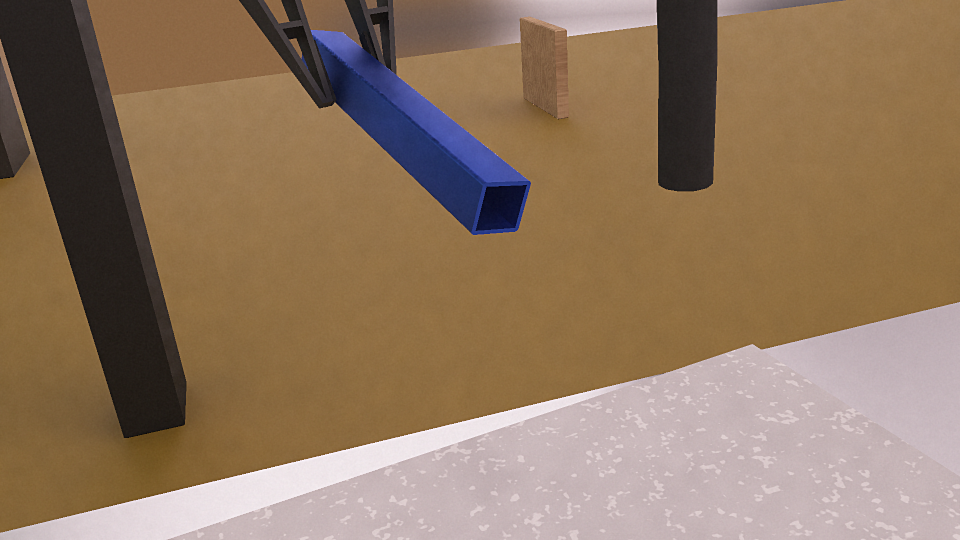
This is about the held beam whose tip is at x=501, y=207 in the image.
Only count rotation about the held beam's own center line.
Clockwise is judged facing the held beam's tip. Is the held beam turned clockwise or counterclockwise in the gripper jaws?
Clockwise
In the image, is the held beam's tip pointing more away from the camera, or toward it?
Toward
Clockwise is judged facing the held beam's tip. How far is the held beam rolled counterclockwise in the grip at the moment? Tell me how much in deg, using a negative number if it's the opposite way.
-12.5
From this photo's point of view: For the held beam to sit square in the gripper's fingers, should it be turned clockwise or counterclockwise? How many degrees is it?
Counterclockwise, 12.5°
